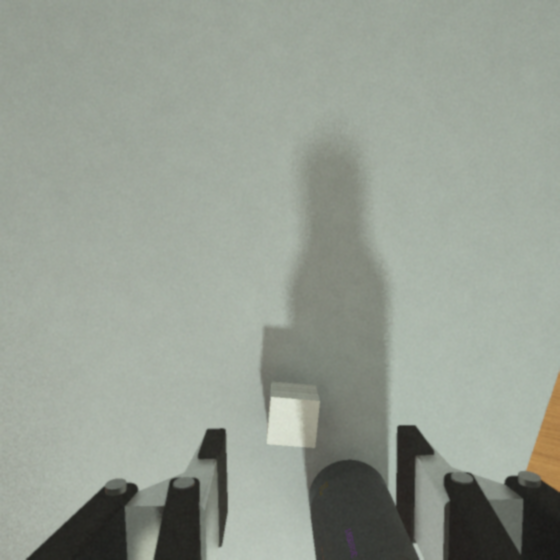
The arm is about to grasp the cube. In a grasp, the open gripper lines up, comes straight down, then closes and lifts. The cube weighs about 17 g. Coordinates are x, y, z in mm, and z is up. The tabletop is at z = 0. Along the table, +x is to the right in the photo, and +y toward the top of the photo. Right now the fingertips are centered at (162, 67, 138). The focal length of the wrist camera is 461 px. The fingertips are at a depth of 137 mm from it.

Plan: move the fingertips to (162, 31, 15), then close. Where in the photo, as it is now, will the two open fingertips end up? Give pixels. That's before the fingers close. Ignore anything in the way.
(251, 419) and (338, 418)

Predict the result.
It's held firmly, and lifts cleanly.

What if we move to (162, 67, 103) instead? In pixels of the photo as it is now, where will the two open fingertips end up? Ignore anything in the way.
(237, 421) and (371, 419)

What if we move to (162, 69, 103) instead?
(236, 415) and (371, 413)
